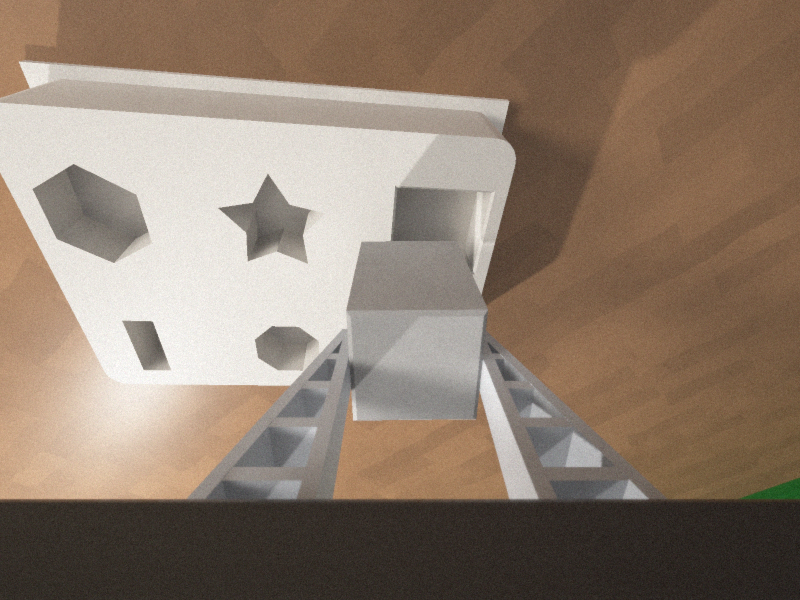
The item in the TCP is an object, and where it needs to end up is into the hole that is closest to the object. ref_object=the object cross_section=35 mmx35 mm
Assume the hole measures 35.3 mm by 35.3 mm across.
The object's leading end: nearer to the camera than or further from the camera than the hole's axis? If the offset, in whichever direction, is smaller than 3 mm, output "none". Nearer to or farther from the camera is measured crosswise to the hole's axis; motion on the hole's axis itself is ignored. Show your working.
Tip at (408, 283), hole at (438, 233)
Gap along the axis ≈ 13.8 mm
Pushed straight in, it lands at (406, 264)
Its miss has a component of 23.1 px further from the camera
Scale that way ≈ 2.12 px/mm
Offset = 23.1 / 2.12 = 10.9 mm
Answer: further
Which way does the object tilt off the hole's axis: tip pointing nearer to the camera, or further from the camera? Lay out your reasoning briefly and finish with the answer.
If it were straight, the object would be seen about 36° from end-on
It's seen about 23° from end-on
Its tail end leans 36 - 23 = 13° nearer to the camera, so its tip points further from the camera
Answer: further
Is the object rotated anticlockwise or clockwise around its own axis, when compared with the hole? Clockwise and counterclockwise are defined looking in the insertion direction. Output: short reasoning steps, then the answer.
Across its tip, its midline runs from (366, 283) to (450, 283)
Matched to the hole, that would run from (366, 280) to (450, 286)
So it's rolled about 5° anticlockwise
Answer: anticlockwise
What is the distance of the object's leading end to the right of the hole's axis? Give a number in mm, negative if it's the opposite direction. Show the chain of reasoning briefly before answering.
Tip at (408, 283), hole at (438, 233)
Gap along the axis ≈ 13.8 mm
Pushed straight in, it lands at (406, 264)
Its miss has a component of 37.7 px to the left
Scale that way ≈ 2.48 px/mm
Offset = 37.7 / 2.48 = 15.2 mm
Answer: -15.2
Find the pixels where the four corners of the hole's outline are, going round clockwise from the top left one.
(397, 188), (491, 193), (473, 272), (390, 269)
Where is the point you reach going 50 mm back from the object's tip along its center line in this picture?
(414, 354)
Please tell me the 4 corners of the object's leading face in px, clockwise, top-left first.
(365, 243), (452, 243), (448, 320), (368, 320)
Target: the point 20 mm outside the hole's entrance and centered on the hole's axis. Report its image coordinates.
(445, 261)
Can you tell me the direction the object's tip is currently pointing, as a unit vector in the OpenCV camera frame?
[-0.01, -0.45, 0.89]
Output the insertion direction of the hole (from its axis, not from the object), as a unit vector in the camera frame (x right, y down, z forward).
[-0.06, -0.63, 0.78]
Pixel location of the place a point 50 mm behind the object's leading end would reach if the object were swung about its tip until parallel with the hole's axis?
(421, 382)
